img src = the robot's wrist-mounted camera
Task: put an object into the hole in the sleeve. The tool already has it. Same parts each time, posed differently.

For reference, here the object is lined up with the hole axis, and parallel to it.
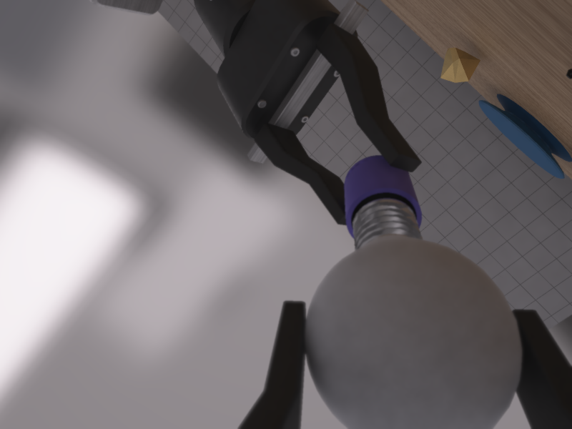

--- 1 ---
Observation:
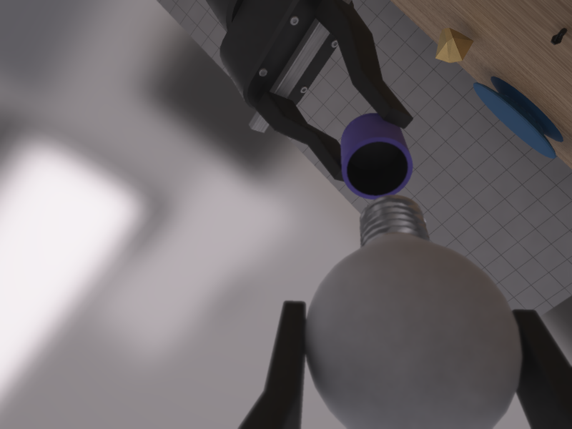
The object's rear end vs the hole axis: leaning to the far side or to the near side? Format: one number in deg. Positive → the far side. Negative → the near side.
1.6
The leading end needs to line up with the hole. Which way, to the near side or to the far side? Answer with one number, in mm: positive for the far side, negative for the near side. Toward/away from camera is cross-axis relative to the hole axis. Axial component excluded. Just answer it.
-11.1
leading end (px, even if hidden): (391, 219)
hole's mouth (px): (377, 169)

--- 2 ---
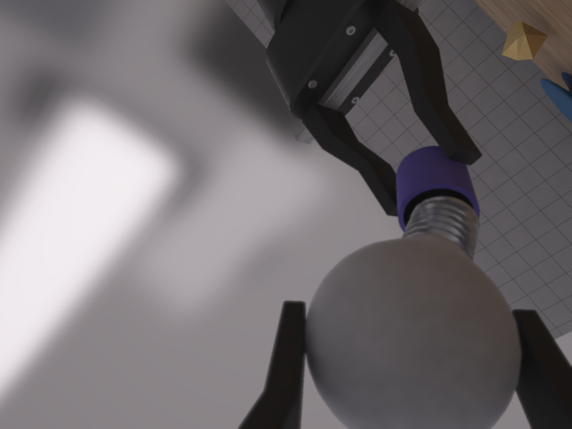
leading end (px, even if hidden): (445, 222)
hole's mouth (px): (437, 216)

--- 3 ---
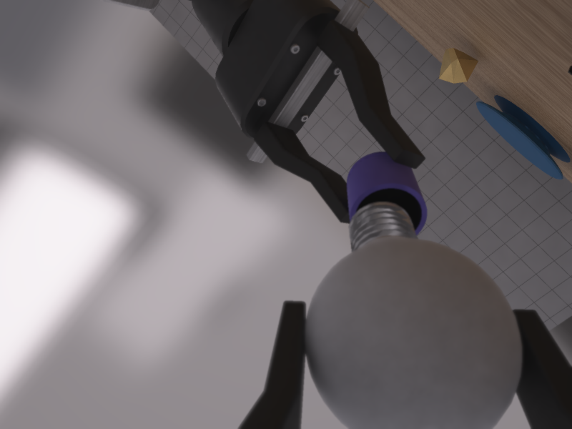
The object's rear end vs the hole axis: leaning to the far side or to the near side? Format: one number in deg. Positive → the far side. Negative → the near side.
-0.7
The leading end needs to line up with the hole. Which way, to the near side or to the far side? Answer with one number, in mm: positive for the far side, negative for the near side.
-3.7
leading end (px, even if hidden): (379, 226)
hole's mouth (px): (388, 216)

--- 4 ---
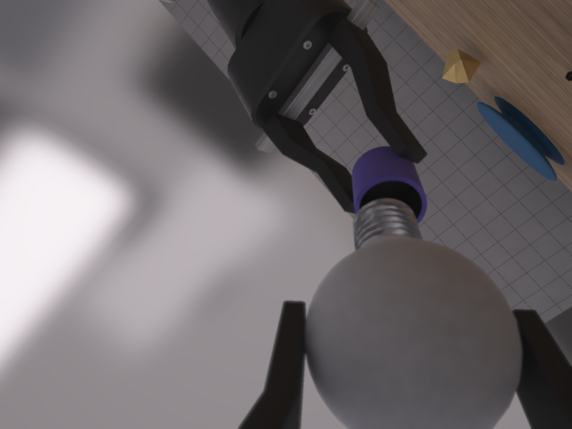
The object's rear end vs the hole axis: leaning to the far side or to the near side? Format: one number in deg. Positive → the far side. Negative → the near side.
0.0
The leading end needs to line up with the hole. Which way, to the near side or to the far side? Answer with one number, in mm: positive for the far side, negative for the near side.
1.2
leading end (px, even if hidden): (384, 223)
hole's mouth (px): (390, 207)

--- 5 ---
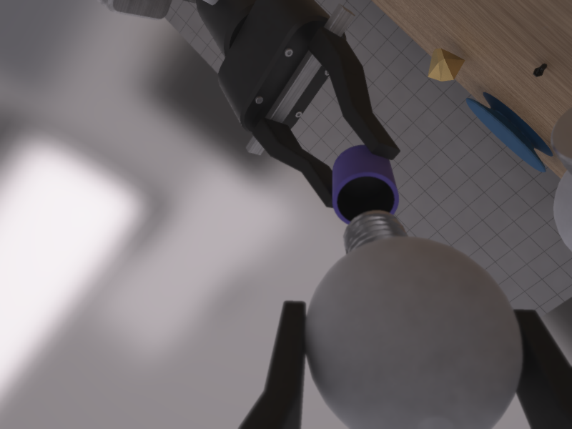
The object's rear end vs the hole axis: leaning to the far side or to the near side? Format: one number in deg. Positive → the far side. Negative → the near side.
-5.8
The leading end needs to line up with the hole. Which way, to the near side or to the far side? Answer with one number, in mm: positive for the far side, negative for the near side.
-1.3
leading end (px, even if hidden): (373, 236)
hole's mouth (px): (365, 201)

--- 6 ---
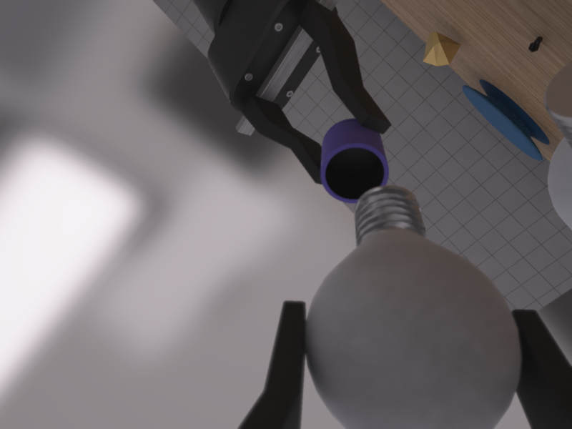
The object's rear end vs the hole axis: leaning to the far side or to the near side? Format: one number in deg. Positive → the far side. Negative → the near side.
7.6
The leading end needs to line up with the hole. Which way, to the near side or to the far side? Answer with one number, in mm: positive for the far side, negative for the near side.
-3.1
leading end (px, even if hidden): (386, 208)
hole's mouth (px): (354, 174)

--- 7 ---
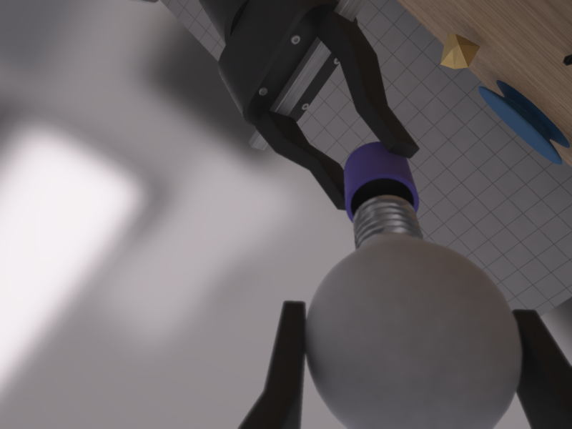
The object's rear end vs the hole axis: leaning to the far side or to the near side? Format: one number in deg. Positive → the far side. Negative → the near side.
0.0
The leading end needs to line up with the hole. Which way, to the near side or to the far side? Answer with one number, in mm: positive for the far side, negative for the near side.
-0.4
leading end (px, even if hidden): (384, 220)
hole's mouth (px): (381, 205)
